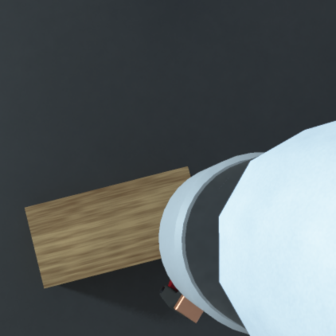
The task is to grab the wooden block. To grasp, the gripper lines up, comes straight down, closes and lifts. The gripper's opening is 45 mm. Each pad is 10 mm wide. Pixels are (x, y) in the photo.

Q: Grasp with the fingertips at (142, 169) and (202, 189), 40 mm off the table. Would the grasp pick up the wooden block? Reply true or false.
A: false
